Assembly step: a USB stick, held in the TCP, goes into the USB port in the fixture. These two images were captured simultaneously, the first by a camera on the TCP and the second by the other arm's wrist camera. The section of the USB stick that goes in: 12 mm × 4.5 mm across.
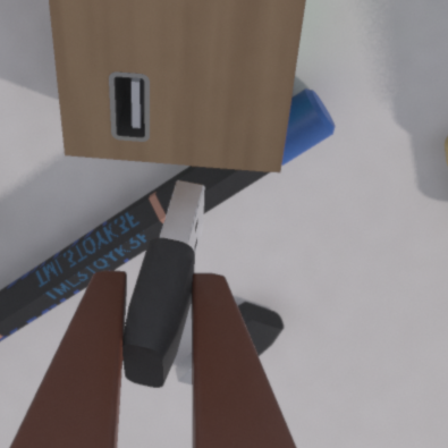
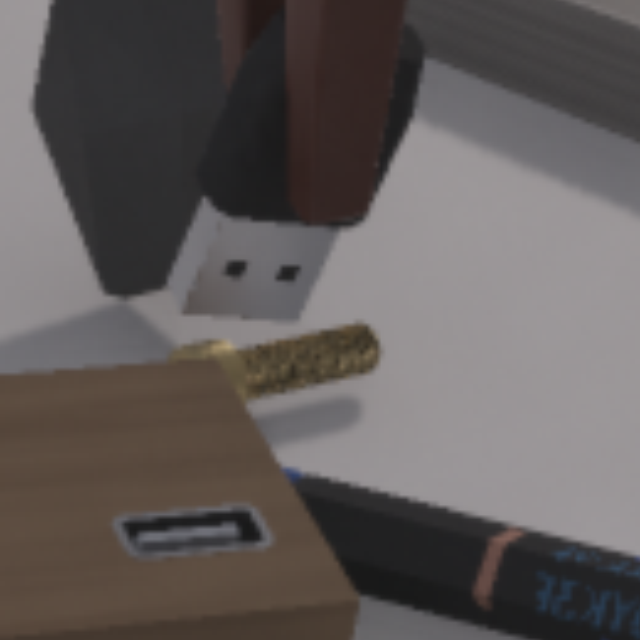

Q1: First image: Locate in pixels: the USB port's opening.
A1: [129, 107]

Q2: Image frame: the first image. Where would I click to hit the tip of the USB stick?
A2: [190, 204]

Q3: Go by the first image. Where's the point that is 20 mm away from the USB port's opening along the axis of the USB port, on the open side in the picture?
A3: [112, 189]

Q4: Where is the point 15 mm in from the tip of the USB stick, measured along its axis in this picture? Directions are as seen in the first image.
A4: [167, 281]

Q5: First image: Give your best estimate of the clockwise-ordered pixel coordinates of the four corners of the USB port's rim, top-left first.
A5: [113, 76], [144, 78], [145, 138], [116, 135]

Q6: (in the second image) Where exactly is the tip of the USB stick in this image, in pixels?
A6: [232, 303]

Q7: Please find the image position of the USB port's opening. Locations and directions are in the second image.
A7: [193, 531]

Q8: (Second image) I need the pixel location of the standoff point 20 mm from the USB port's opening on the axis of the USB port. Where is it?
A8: [223, 345]

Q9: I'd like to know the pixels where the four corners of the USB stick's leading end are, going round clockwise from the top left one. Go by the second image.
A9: [165, 282], [283, 292], [298, 325], [179, 315]

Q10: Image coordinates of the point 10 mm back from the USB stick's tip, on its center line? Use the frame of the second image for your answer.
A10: [270, 216]

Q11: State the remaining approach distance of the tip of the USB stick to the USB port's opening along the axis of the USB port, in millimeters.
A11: 16 mm

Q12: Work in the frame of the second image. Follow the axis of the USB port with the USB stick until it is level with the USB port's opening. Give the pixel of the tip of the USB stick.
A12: [207, 451]

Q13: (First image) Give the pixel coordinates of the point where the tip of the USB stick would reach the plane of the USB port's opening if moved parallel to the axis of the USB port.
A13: [198, 139]

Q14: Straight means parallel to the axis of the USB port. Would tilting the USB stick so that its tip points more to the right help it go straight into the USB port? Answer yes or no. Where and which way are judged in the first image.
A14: no

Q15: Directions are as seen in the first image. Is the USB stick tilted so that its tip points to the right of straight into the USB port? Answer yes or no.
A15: yes

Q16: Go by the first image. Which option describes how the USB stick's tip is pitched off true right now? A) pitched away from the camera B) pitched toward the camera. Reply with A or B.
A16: B

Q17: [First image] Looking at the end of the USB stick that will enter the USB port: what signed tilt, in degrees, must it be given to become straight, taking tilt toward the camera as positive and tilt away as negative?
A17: -11°

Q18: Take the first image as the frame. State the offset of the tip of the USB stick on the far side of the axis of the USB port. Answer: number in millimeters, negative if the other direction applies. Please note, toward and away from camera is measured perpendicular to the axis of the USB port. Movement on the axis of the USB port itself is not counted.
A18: 4

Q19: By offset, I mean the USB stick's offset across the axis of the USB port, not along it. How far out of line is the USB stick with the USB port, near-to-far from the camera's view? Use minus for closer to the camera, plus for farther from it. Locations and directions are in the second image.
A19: +13 mm

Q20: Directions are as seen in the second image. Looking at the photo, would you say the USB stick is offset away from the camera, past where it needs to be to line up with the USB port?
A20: Yes
